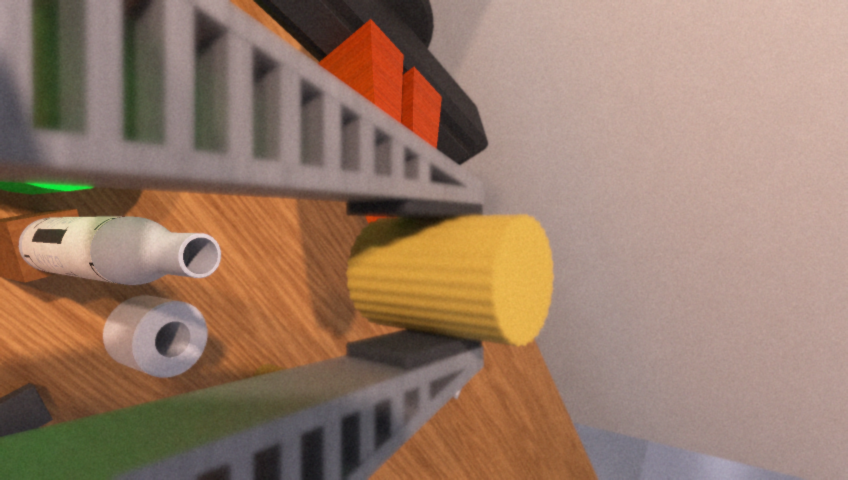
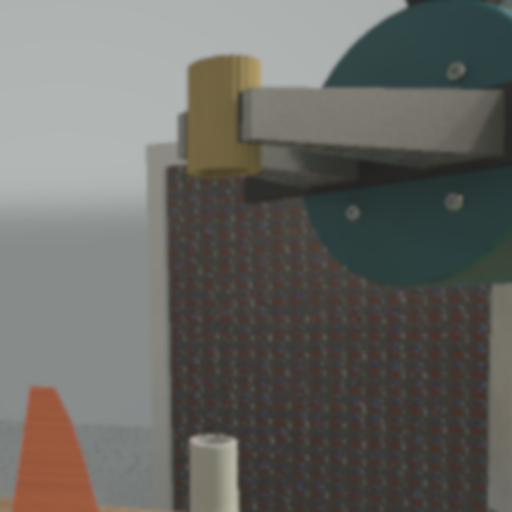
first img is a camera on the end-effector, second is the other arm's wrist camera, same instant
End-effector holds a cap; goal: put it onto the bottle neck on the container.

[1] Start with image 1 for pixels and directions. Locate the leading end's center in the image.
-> [386, 270]

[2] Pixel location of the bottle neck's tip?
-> [200, 255]

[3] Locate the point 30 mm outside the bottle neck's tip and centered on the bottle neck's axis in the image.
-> [271, 261]

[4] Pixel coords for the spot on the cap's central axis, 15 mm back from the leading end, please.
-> [457, 275]

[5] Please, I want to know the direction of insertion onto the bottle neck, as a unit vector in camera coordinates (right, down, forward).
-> [-0.79, -0.02, 0.61]

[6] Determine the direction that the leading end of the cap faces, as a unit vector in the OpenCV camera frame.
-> [-0.79, -0.01, 0.62]

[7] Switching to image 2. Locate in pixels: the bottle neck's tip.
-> [212, 440]

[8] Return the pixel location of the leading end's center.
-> [223, 172]

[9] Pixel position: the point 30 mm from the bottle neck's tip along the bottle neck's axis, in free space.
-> [210, 324]

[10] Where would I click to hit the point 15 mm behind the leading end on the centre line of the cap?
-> [223, 112]

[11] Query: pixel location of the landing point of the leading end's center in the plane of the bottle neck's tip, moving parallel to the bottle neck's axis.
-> [227, 438]

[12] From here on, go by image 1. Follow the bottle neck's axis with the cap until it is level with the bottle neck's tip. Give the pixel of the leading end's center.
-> [183, 255]

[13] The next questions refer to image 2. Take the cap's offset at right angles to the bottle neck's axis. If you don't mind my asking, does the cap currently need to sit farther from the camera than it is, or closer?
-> closer

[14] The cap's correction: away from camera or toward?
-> Toward the camera.

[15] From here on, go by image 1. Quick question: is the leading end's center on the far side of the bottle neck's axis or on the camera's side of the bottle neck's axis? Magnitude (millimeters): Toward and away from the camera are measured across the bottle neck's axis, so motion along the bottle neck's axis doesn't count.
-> 4.8 mm to the camera's side

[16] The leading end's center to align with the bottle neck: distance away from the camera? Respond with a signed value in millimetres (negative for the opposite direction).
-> 4.8
